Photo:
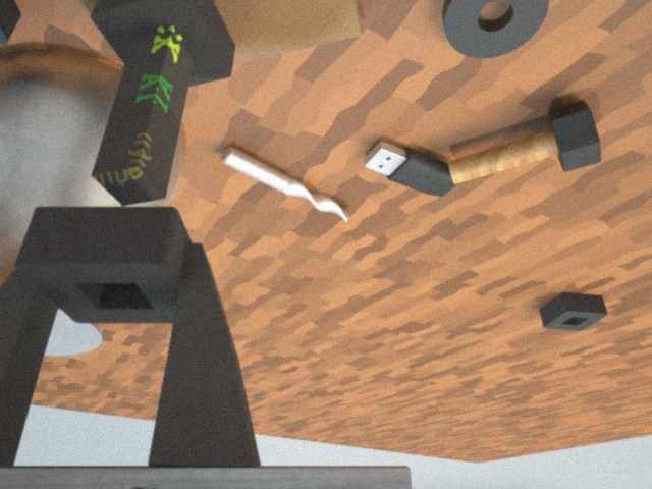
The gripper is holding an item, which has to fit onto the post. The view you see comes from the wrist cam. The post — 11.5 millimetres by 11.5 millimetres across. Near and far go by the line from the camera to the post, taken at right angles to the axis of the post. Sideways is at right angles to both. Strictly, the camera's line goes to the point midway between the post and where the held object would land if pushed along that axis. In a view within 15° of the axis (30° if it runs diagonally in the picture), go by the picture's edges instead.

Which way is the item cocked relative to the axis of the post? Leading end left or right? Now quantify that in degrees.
0°
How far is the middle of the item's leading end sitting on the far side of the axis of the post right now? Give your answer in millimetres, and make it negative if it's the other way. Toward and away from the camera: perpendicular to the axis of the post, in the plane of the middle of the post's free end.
2.7
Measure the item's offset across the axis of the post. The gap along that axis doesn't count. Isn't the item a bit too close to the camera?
No
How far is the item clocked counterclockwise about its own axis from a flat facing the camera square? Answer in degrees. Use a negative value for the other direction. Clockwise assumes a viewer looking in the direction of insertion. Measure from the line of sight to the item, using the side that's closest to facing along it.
25
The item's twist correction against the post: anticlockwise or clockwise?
The twist correction is anticlockwise.
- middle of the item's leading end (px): [128, 243]
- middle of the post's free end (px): [128, 193]
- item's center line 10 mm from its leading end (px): [118, 284]
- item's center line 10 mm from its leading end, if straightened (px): [118, 284]
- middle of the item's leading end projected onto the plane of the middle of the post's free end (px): [138, 202]
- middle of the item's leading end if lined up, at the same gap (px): [117, 234]
